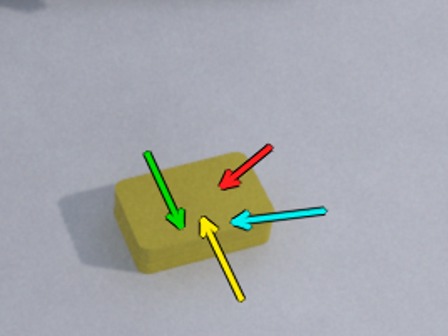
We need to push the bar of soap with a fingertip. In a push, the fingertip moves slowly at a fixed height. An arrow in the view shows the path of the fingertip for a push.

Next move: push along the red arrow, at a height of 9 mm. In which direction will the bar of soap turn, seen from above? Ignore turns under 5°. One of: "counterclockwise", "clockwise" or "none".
none
